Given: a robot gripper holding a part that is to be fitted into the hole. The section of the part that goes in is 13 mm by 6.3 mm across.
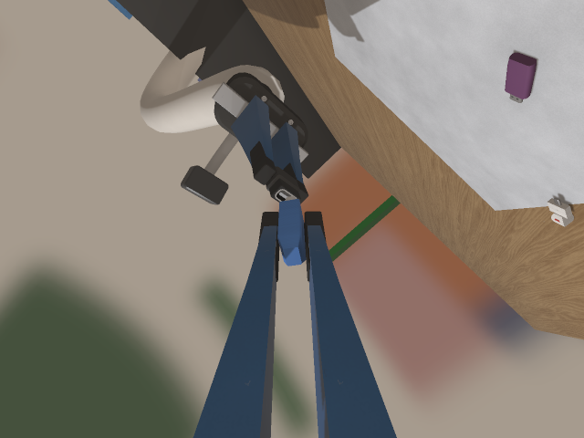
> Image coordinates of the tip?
[291, 205]

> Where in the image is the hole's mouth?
[286, 198]

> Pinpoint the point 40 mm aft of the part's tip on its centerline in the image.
[292, 249]

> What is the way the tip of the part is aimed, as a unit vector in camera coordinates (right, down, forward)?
[-0.01, -0.58, 0.82]

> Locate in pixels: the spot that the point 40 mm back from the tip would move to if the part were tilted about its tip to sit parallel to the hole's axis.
[306, 250]

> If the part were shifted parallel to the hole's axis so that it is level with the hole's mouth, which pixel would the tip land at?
[289, 197]

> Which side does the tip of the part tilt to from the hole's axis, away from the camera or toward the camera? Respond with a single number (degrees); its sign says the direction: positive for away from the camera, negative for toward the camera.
4

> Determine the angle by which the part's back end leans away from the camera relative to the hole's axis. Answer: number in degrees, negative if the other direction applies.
-4

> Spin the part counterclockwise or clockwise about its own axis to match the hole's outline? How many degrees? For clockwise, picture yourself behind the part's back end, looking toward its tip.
counterclockwise, 37°

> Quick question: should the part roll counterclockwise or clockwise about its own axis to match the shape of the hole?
counterclockwise

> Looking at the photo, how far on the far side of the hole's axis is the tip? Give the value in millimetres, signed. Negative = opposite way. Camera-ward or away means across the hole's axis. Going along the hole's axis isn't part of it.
0.6

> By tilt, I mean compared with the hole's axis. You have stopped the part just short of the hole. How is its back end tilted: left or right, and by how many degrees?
Left, 9°

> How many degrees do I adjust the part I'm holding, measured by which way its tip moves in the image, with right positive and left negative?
-9°
